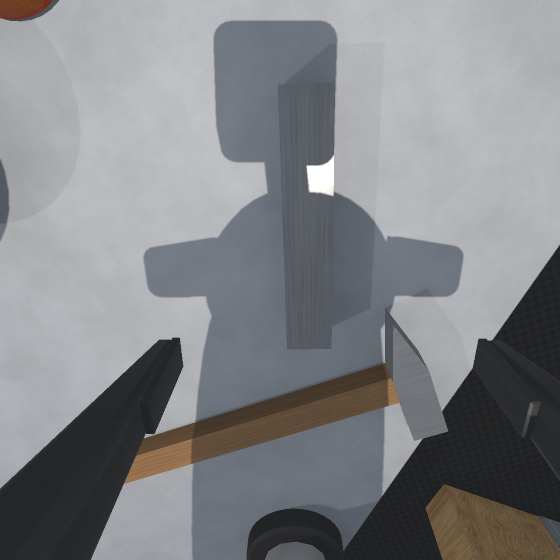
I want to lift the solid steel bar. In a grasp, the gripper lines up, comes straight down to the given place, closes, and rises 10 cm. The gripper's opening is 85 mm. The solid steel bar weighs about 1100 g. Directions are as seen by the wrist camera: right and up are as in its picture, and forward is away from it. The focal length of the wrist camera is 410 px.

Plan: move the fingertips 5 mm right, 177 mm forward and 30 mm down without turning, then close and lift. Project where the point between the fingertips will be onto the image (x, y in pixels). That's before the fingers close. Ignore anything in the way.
[305, 350]

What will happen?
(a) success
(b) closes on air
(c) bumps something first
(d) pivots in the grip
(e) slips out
b

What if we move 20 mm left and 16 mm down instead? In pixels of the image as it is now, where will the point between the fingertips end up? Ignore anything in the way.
[257, 406]

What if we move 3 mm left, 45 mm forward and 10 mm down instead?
[305, 357]

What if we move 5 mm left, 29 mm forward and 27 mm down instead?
[303, 413]

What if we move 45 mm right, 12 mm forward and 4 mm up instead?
[462, 333]

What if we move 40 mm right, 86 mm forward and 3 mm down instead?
[387, 327]

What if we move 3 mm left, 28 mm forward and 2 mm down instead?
[311, 344]

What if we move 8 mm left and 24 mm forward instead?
[297, 340]

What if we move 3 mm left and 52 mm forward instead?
[305, 330]
